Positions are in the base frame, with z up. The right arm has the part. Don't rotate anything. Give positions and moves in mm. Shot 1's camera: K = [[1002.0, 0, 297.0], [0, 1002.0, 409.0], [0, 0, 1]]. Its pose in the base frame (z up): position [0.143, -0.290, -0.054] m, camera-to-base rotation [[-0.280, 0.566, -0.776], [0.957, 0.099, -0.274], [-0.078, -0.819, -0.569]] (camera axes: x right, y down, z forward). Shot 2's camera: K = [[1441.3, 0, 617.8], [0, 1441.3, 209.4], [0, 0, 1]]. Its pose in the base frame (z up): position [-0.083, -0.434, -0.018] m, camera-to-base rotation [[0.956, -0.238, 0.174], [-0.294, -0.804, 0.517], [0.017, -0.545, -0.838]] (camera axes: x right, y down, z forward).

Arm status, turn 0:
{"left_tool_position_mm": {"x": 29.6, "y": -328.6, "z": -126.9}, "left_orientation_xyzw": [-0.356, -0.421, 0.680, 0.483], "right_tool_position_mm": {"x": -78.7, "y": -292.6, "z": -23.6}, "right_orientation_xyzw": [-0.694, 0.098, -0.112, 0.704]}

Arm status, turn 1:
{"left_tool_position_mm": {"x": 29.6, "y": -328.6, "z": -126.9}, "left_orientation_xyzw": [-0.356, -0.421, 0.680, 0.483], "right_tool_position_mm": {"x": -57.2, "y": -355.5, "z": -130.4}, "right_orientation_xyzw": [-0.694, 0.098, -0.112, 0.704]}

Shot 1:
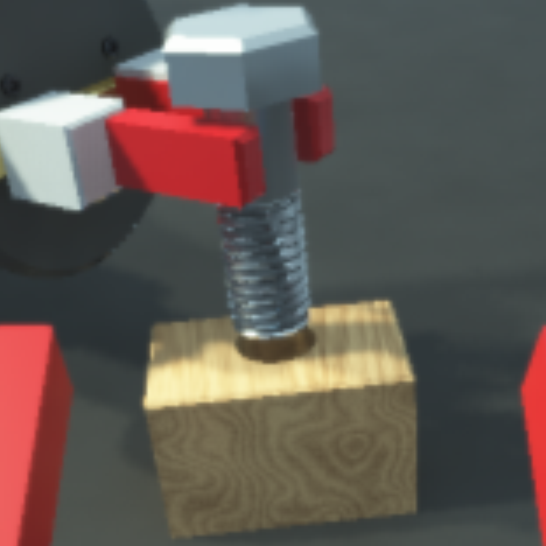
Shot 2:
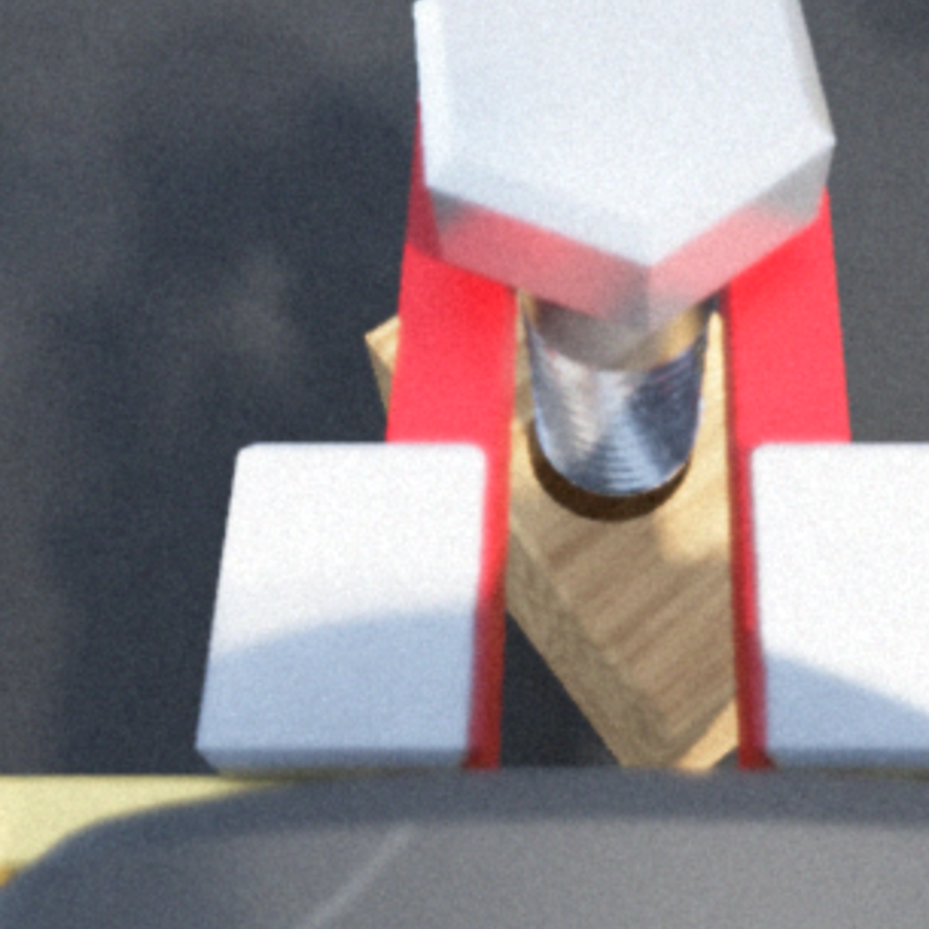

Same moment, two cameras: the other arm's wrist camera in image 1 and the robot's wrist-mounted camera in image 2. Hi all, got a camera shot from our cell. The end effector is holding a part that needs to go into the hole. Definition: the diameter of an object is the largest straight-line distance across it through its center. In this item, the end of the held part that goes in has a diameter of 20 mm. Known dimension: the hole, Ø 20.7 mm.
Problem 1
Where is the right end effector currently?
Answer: {"x": -57.2, "y": -355.5, "z": -130.4}
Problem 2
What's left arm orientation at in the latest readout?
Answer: [-0.356, -0.421, 0.680, 0.483]
